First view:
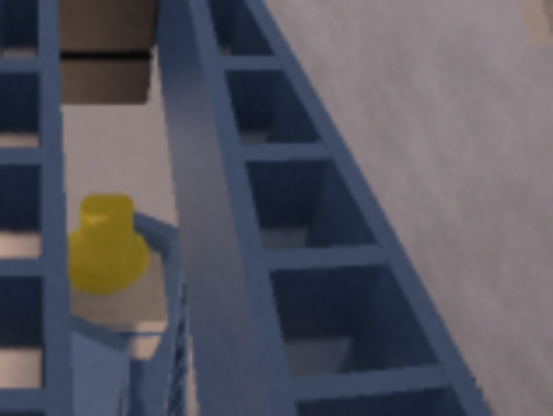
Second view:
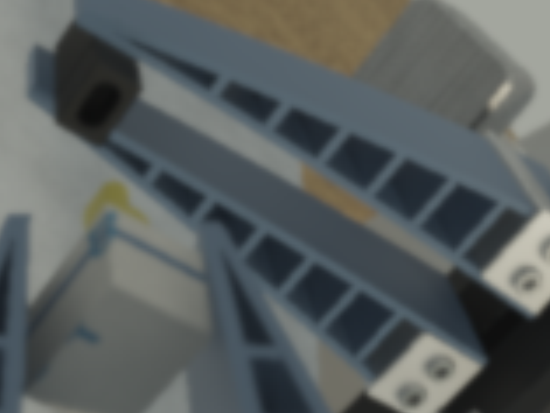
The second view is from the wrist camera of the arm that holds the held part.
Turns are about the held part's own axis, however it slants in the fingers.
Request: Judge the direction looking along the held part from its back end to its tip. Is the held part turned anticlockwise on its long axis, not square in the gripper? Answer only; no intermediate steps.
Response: No

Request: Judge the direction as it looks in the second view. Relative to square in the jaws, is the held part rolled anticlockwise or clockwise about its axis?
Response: Clockwise

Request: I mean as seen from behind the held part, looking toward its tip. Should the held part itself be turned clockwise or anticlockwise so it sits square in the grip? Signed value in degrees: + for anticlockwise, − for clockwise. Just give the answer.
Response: 28.7

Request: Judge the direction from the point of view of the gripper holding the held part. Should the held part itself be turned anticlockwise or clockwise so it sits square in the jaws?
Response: Anticlockwise
